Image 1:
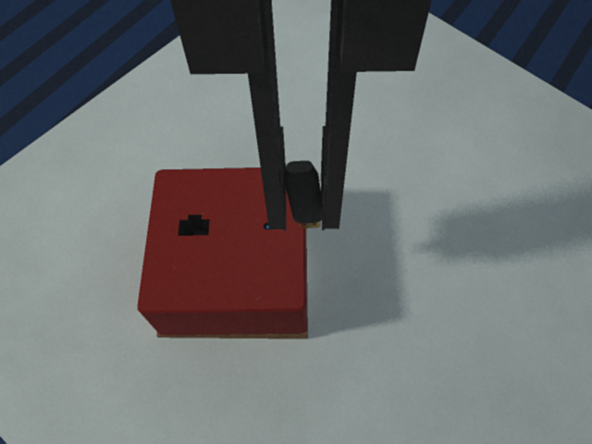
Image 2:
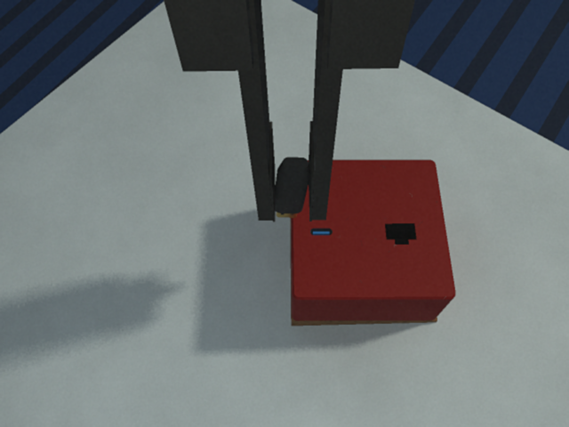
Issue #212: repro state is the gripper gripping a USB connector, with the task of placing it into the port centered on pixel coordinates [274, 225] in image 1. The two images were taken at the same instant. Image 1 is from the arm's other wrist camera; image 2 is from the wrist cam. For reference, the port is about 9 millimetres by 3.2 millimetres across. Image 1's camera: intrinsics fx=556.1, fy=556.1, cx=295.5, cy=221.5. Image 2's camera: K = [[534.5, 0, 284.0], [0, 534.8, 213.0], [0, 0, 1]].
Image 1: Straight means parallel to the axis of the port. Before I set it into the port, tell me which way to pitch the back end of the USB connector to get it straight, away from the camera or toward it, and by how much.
Toward the camera by 2°

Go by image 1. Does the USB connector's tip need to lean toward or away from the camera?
It needs to lean away from the camera.

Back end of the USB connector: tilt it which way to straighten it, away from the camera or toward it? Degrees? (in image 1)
Toward the camera, 2°

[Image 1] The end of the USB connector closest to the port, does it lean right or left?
It leans right.

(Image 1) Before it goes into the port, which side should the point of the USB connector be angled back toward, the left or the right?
It should be angled back toward the left.

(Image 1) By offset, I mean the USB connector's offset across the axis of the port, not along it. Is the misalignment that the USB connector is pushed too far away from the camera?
No

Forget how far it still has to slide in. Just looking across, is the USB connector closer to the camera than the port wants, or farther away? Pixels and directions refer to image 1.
closer

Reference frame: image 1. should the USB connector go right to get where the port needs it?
no

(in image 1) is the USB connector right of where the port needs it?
yes
